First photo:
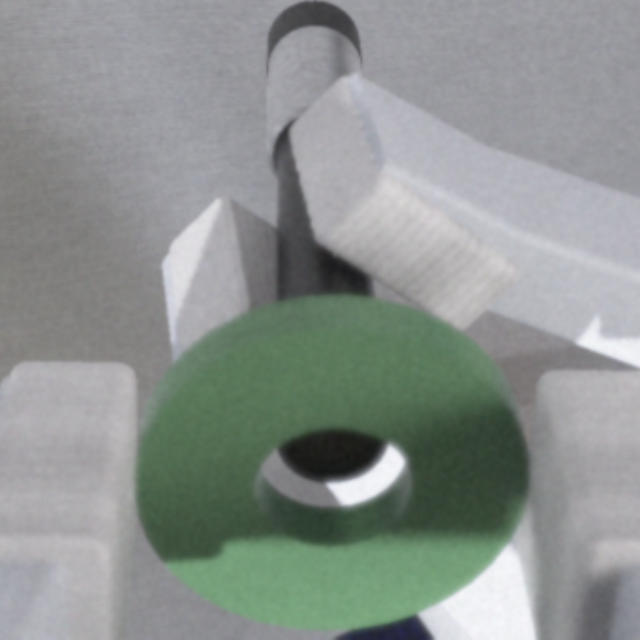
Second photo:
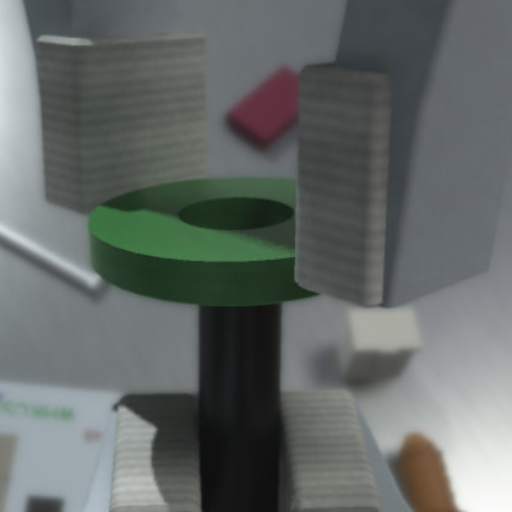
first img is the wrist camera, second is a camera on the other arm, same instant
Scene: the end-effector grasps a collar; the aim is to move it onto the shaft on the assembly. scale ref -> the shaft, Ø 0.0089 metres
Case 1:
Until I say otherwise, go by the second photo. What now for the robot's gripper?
It's lined up and straight, so slide it straight on.
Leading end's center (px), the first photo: (332, 449)
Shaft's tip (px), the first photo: (332, 438)
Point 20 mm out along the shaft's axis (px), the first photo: (342, 635)
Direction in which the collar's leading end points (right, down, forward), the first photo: [-0.05, -0.46, 0.89]
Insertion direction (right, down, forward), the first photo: [-0.05, -0.42, 0.90]
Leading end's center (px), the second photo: (237, 252)
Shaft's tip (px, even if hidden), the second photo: (240, 259)
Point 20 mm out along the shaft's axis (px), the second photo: (242, 62)
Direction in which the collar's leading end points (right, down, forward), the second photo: [0.02, 0.96, 0.29]
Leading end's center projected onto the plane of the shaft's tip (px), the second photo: (237, 259)
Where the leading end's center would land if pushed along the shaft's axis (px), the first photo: (331, 443)

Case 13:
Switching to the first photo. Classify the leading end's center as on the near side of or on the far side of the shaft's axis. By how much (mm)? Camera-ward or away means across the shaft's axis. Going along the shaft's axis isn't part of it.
Far side, 0.4 mm

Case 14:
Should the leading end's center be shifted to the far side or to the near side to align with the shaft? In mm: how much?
Near side, 0.4 mm

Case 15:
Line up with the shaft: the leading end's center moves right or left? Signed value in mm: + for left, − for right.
-0.1
